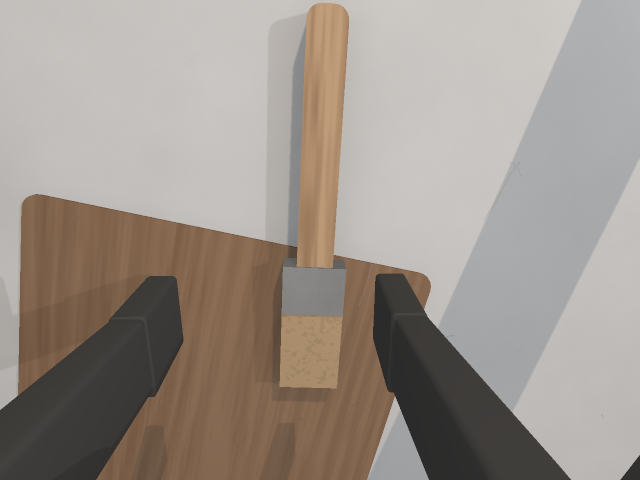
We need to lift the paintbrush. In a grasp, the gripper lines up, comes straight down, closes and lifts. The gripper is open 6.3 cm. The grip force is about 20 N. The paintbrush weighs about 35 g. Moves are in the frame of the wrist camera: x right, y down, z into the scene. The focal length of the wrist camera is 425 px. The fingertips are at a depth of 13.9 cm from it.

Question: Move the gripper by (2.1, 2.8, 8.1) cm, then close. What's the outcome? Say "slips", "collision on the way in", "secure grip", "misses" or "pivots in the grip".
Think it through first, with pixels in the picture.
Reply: Open fingertips: (273, 338) and (394, 336)
Their height above the table: 1.5 cm
Way in: clear.
Between the pads: nothing. They close 0.3 cm short of it.
Answer: misses

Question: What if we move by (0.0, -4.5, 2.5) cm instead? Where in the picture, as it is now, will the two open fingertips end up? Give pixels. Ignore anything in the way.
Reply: (201, 183) and (365, 182)

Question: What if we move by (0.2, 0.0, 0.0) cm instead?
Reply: (187, 310) and (380, 307)
